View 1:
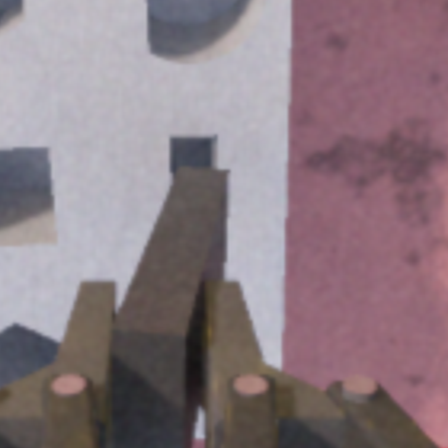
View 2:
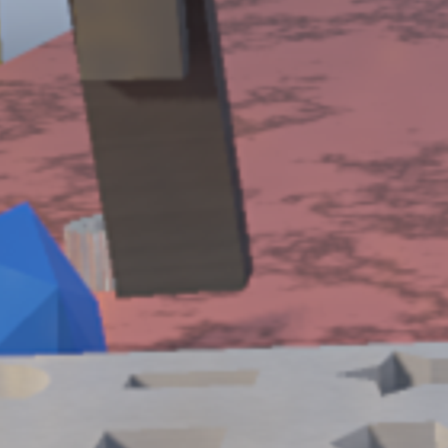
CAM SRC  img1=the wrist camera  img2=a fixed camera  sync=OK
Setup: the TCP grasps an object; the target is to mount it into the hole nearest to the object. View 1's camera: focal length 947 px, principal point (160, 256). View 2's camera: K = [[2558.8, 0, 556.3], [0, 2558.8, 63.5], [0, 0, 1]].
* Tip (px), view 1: (202, 229)
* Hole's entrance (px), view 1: (194, 192)
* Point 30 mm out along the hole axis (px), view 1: (198, 245)
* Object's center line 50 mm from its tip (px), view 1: (171, 334)
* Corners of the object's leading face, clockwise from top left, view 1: (178, 166), (229, 169), (225, 288), (177, 285)
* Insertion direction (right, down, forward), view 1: [0.00, -0.46, 0.89]
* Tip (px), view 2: (185, 284)
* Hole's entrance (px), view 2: (191, 379)
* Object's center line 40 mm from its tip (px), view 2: (160, 119)
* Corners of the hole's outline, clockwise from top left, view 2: (131, 373), (260, 369), (254, 384), (122, 389)
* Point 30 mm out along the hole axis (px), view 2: (183, 251)
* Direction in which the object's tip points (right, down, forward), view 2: [0.09, 0.94, 0.32]
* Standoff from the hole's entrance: 22.0 mm
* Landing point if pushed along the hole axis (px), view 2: (191, 377)
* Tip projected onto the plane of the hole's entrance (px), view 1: (199, 191)
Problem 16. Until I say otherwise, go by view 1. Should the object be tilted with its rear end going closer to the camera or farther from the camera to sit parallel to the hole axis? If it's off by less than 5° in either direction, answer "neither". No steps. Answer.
neither
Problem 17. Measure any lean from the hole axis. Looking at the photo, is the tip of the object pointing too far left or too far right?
It's pointing too far right.
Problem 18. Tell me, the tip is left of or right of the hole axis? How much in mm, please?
Right, 1.2 mm
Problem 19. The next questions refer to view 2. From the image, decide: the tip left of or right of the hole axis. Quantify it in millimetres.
0.0 mm
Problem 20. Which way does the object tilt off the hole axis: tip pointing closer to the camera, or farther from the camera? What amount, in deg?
Farther, 8°
